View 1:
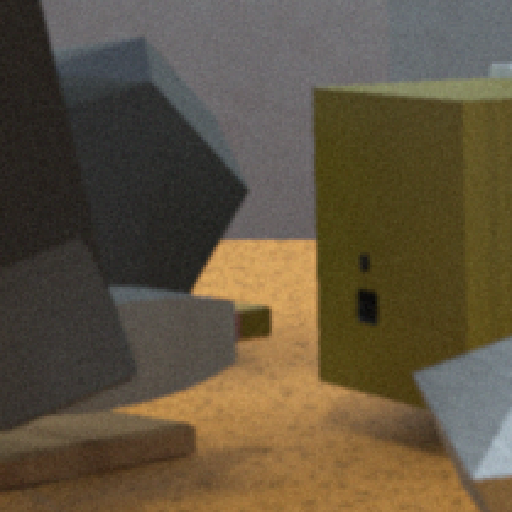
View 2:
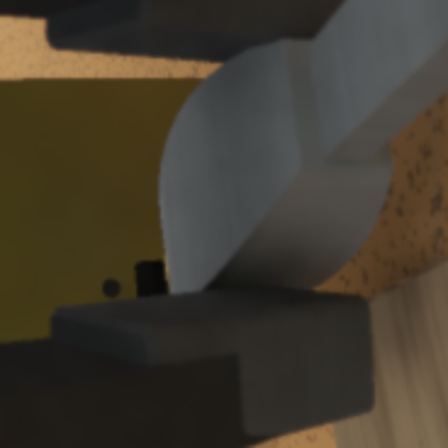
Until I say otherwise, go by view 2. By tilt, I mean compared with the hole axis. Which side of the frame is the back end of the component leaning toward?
Left
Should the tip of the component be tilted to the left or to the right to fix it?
The tip should be tilted to the left.
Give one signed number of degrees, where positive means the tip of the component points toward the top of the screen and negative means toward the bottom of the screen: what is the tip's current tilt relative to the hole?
-16
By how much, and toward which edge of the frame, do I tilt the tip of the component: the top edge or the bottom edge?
16° toward the top edge
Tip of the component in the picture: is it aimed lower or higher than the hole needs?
lower
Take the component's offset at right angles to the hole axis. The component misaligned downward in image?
No
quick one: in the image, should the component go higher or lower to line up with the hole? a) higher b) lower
b
